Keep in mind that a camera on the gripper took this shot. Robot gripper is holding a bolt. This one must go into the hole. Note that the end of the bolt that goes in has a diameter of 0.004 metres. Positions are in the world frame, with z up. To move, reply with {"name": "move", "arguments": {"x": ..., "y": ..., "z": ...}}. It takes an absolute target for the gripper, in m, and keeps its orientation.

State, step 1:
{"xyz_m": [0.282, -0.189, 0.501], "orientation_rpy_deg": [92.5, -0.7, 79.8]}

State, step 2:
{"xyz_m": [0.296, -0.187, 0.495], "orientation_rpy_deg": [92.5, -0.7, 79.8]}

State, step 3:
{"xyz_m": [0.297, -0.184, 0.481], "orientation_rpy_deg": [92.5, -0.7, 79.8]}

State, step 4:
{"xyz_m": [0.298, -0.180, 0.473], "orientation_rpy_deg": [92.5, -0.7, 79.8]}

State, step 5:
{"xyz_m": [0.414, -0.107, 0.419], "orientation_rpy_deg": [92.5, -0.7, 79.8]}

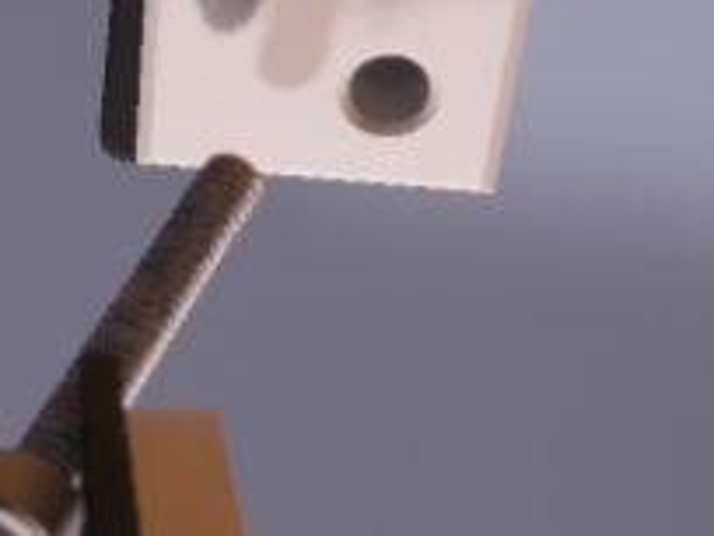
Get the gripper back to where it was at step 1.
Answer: {"name": "move", "arguments": {"x": 0.282, "y": -0.189, "z": 0.501}}
